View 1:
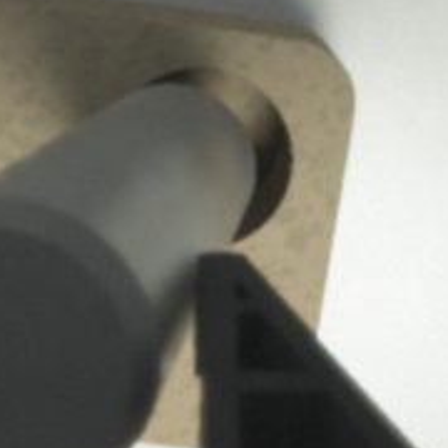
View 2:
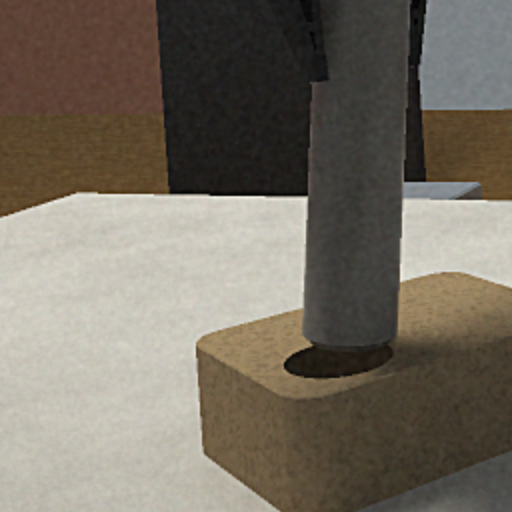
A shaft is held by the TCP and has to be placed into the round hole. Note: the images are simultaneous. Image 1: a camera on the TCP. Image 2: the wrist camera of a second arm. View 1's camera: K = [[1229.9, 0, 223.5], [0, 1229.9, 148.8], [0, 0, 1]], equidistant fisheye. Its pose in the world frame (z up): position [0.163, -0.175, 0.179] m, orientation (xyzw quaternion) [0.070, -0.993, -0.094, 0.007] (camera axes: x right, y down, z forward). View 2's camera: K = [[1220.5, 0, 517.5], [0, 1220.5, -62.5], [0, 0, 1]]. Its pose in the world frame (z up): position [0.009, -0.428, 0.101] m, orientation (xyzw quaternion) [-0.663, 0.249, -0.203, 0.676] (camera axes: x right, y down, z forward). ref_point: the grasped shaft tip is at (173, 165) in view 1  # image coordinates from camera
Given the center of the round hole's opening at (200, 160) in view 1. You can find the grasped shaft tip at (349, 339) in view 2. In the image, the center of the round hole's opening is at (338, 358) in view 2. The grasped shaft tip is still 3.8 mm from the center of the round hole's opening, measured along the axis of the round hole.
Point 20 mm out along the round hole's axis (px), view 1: (197, 188)
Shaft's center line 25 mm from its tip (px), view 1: (146, 195)
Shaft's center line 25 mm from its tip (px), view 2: (353, 245)
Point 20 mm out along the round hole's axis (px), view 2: (333, 283)
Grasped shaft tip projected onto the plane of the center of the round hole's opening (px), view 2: (350, 353)
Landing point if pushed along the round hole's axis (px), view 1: (174, 160)

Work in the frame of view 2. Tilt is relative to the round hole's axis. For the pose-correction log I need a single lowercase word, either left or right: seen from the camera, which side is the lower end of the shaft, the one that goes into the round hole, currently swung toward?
left

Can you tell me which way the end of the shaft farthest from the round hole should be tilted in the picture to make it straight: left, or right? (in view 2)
Left

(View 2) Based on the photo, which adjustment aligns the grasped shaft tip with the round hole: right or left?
Left

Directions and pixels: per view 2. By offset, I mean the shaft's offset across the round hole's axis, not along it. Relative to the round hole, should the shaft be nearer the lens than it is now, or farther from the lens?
Nearer

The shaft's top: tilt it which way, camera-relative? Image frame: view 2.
Toward the camera.

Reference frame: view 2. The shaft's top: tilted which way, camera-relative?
Away from the camera.

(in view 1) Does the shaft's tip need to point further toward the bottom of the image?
No

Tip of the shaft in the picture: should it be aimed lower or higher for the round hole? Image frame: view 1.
higher

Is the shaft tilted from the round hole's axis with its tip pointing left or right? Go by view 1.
Right
